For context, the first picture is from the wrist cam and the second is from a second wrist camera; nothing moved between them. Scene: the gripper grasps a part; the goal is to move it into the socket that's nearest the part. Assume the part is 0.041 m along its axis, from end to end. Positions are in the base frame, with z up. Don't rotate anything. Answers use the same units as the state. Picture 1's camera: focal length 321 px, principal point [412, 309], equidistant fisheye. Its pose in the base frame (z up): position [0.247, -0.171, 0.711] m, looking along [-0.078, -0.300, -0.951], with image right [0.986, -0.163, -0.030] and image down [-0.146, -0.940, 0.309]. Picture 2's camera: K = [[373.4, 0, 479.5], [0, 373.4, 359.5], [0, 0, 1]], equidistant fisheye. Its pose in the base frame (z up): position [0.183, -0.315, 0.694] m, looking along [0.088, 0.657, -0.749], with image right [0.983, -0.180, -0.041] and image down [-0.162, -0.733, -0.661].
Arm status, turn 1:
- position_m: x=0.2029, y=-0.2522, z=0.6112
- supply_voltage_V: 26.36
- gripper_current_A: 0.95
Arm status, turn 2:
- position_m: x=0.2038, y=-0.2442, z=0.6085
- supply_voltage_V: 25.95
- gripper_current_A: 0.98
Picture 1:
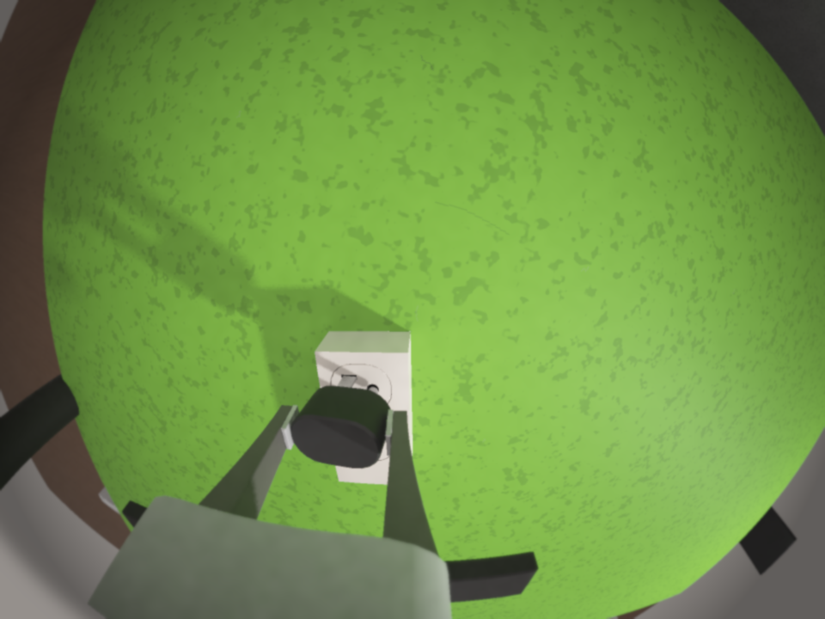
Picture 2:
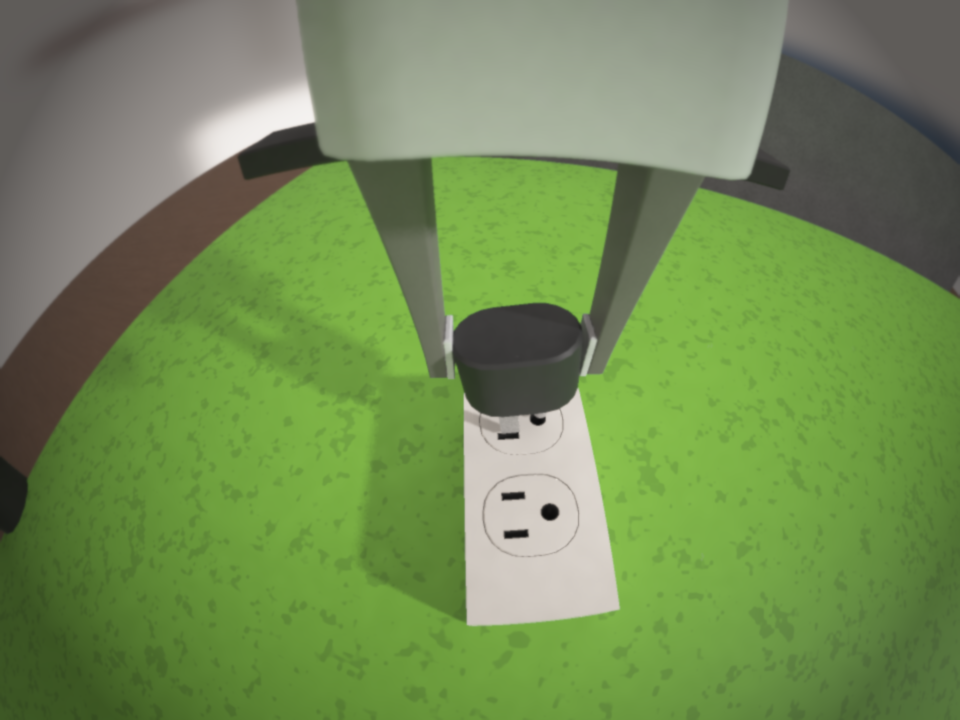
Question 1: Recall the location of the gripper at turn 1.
x=0.2029, y=-0.2522, z=0.6112
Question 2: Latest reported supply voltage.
25.95 V
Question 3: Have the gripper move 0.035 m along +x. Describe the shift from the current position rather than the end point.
x=0.0350, y=0.0000, z=0.0000
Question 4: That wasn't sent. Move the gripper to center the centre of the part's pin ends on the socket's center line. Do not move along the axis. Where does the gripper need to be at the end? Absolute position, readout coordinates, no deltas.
x=0.2028, y=-0.2448, z=0.6085
